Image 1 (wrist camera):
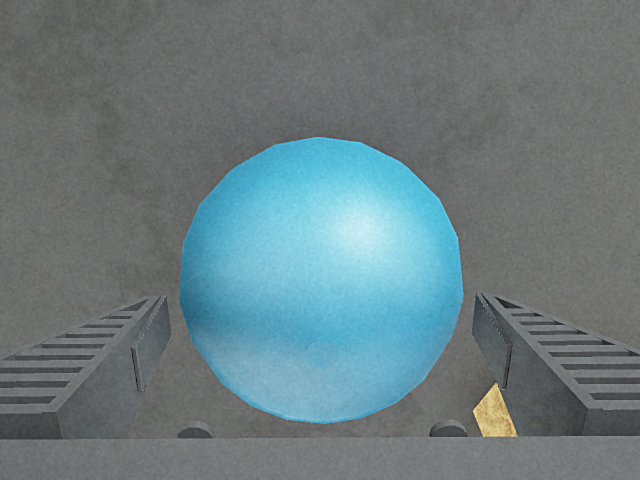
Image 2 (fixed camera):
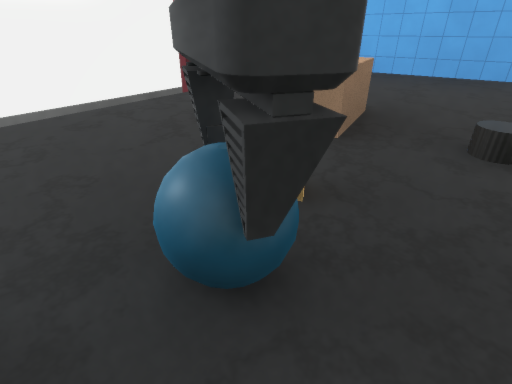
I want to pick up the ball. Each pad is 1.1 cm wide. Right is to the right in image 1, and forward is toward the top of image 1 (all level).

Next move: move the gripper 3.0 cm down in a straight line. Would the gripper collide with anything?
Yes.
